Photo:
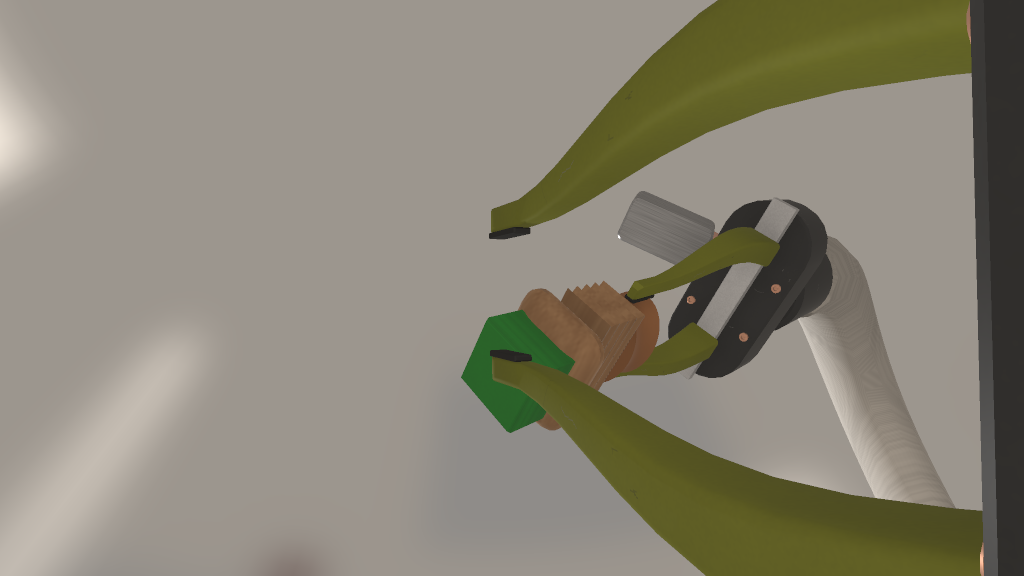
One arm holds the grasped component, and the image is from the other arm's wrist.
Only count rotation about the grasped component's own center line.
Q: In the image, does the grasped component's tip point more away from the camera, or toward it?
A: toward
